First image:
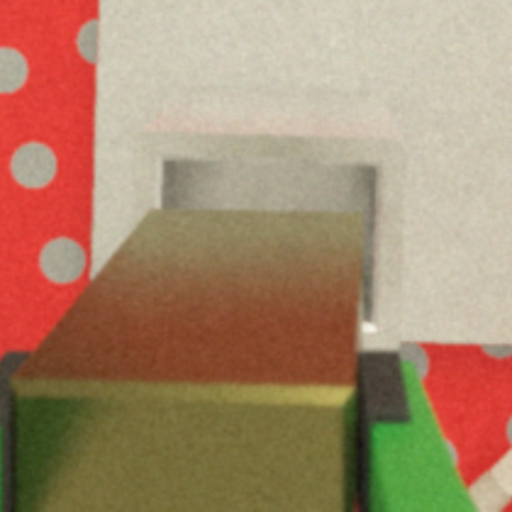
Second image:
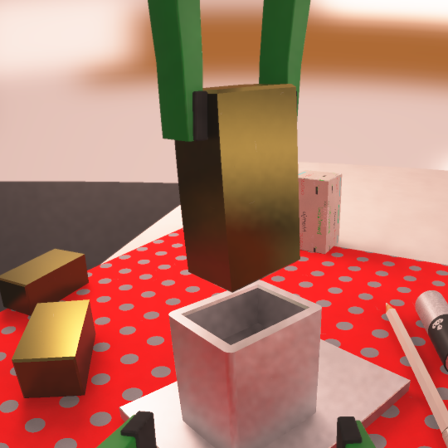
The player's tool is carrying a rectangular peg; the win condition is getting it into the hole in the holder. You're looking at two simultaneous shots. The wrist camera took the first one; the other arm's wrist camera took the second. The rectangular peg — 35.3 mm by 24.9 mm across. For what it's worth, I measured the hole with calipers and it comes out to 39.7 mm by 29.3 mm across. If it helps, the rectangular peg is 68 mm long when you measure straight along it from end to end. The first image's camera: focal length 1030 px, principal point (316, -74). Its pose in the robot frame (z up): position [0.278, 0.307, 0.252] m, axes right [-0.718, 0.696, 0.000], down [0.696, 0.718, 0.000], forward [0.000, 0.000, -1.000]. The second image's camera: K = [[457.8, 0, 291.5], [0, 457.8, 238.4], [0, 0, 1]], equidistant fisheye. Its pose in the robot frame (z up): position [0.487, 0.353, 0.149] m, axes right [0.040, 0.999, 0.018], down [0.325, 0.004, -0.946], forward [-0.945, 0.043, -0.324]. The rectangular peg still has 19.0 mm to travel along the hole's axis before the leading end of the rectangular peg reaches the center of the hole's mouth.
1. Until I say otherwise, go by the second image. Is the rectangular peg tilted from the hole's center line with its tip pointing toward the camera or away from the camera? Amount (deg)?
away, 2°
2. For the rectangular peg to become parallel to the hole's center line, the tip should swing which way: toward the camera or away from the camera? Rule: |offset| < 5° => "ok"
ok
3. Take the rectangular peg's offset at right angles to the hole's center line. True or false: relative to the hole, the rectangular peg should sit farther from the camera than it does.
True
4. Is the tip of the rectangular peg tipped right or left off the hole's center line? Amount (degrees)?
right, 3°
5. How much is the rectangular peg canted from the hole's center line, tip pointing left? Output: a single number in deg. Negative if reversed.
-3
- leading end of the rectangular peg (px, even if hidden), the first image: (257, 283)
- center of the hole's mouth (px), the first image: (266, 243)
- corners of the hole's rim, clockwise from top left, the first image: (161, 160), (376, 166), (372, 325), (156, 319)
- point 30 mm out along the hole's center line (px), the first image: (257, 302)
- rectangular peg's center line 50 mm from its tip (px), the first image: (207, 428)
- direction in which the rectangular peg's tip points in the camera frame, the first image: [0.06, 0.01, 1.00]
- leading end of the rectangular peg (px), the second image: (245, 268)
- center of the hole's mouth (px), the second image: (245, 311)
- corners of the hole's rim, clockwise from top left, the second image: (184, 314), (257, 285), (306, 307), (231, 343)
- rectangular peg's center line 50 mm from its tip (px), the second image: (236, 136)
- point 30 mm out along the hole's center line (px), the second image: (244, 240)
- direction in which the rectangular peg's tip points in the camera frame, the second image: [0.03, 0.93, 0.36]
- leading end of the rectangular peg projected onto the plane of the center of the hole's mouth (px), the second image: (246, 312)
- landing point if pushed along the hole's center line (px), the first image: (263, 247)
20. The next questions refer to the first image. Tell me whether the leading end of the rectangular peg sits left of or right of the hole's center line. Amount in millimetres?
left, 0.5 mm
